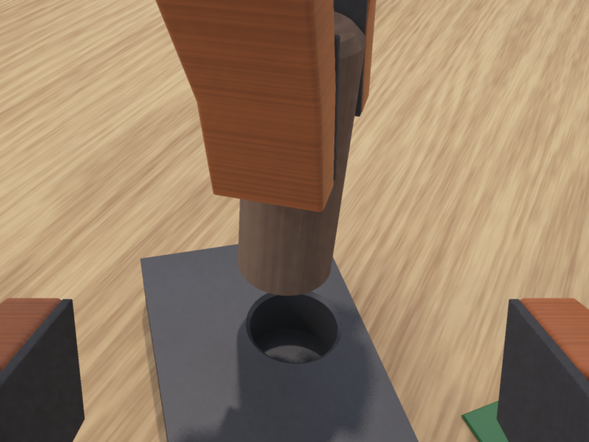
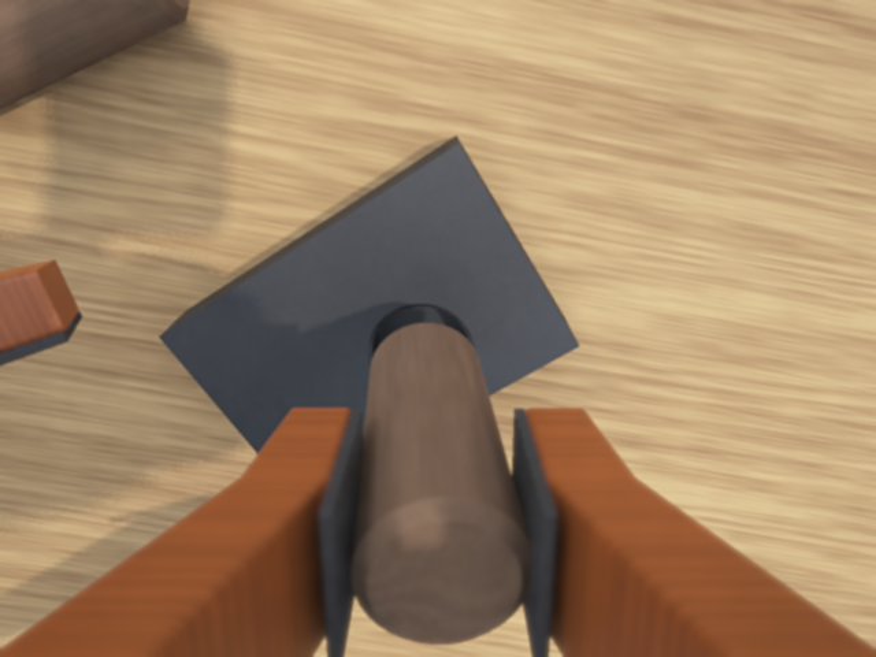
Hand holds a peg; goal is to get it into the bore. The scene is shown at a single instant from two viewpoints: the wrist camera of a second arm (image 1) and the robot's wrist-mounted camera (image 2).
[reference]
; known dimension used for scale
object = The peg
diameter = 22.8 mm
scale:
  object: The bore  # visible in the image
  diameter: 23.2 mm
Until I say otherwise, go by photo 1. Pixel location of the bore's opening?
(294, 323)

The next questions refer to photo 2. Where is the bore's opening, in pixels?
(421, 354)

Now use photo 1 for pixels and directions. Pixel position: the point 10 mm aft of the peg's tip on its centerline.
(286, 237)

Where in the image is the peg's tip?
(284, 268)

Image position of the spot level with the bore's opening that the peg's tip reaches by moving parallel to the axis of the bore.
(280, 315)

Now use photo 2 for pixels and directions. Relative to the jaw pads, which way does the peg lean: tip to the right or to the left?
left

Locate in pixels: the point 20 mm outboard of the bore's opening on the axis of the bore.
(418, 393)

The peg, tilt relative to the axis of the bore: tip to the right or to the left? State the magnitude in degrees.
3 degrees left

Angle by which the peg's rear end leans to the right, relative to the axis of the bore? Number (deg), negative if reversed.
+3

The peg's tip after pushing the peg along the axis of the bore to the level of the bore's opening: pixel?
(426, 337)

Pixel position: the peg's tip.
(425, 370)

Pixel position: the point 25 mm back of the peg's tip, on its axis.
(430, 431)

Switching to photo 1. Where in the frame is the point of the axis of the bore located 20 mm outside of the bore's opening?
(299, 270)

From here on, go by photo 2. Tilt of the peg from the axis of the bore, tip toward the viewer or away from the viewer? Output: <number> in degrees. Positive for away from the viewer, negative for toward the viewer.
0

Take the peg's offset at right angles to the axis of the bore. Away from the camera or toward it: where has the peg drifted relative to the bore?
Toward it

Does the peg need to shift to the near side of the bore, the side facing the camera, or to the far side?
far
